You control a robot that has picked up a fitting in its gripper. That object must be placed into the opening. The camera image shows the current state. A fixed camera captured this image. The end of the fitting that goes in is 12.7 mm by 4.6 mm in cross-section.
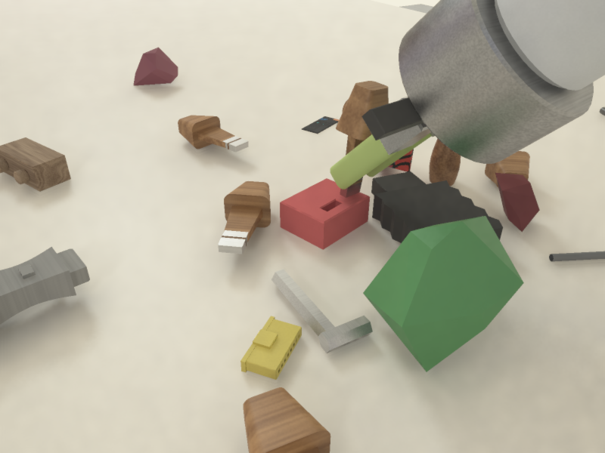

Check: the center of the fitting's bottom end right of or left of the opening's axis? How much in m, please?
right, 0.0099 m

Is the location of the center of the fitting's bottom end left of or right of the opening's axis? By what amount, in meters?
right, 0.0099 m

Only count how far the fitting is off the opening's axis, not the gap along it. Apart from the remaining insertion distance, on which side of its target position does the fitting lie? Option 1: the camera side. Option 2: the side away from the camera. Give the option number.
2

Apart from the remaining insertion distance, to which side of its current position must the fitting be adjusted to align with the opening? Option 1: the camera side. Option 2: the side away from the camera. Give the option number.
1

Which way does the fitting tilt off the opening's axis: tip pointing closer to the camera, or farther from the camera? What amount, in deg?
closer, 2°

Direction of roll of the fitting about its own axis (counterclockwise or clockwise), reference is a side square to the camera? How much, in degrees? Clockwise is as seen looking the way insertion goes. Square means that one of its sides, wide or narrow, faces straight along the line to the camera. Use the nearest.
clockwise, 35°

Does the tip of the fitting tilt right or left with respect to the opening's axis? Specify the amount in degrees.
left, 7°

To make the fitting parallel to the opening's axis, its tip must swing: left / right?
right

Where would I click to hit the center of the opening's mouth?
[331, 205]

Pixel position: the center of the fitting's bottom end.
[349, 193]

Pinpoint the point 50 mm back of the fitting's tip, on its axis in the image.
[366, 109]

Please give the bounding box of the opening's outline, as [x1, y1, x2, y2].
[320, 199, 342, 210]

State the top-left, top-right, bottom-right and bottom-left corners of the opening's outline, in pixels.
[320, 207], [335, 199], [342, 202], [327, 210]

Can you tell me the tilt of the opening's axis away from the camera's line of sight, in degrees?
60°

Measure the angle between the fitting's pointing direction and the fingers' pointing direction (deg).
39°

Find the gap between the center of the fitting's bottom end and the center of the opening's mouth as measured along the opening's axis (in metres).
0.0013 m

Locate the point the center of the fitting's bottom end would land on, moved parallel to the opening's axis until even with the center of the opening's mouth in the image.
[349, 195]

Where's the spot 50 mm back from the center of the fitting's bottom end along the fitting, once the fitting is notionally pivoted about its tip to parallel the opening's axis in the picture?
[354, 109]

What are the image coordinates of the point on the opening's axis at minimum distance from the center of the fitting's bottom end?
[331, 202]
